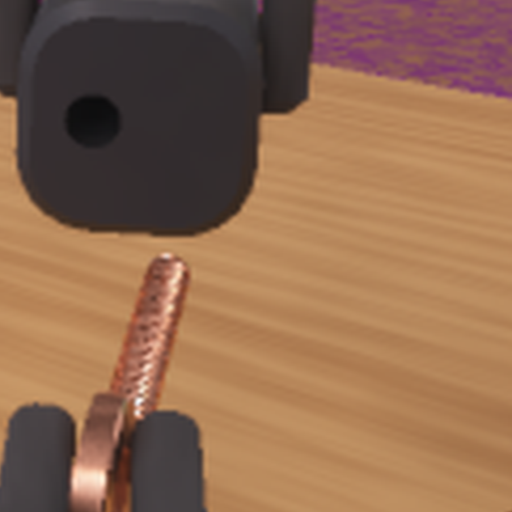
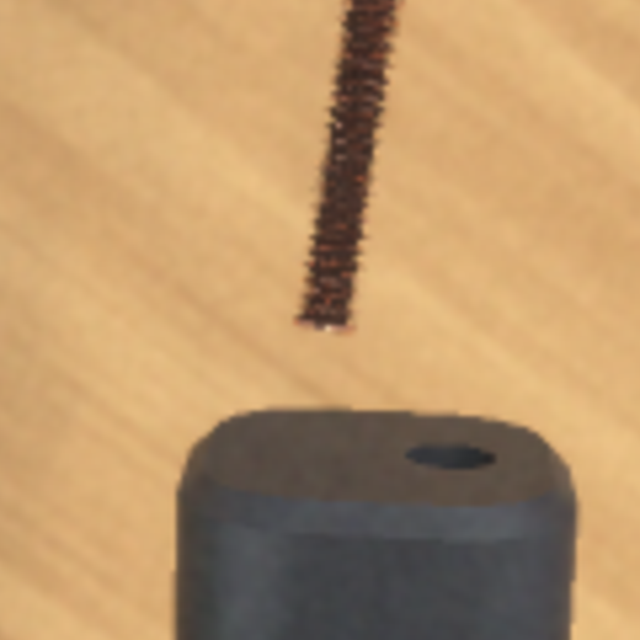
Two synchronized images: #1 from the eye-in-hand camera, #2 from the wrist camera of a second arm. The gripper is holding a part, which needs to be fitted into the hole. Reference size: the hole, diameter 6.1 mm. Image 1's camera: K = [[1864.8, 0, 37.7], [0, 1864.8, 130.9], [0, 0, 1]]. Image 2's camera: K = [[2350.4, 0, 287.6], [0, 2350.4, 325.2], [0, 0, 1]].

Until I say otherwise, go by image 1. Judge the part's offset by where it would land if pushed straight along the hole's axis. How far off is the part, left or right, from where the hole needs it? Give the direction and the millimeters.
11 mm right

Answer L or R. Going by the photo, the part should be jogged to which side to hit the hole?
L

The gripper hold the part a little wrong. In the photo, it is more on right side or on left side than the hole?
Right side

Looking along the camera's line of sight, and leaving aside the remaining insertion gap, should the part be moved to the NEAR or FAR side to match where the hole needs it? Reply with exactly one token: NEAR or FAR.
NEAR

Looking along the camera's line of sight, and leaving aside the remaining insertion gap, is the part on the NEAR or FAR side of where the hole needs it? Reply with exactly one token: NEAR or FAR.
FAR

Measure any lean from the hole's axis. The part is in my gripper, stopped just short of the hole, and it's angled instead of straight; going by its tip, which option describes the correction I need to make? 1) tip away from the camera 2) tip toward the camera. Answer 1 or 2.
1

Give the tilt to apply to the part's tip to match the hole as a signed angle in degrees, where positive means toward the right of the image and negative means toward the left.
-5°

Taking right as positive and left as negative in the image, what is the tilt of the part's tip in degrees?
5°

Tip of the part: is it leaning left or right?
Right.
